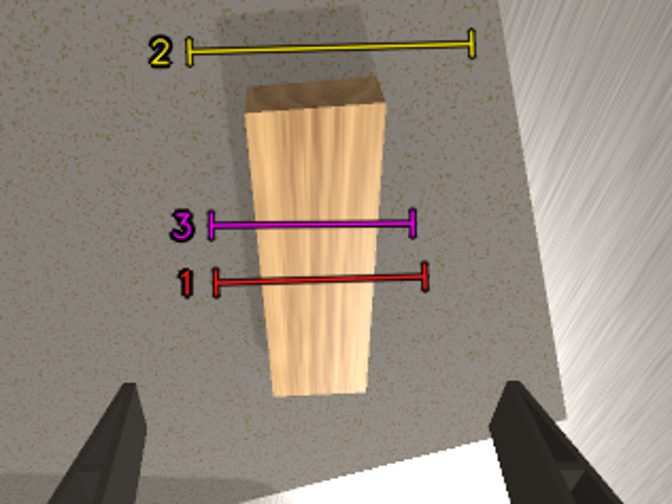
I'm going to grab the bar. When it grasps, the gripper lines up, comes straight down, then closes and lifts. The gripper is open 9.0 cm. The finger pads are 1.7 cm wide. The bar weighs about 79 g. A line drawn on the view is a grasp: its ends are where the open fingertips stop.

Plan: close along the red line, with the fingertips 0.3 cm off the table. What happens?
It's held firmly, and lifts cleanly.
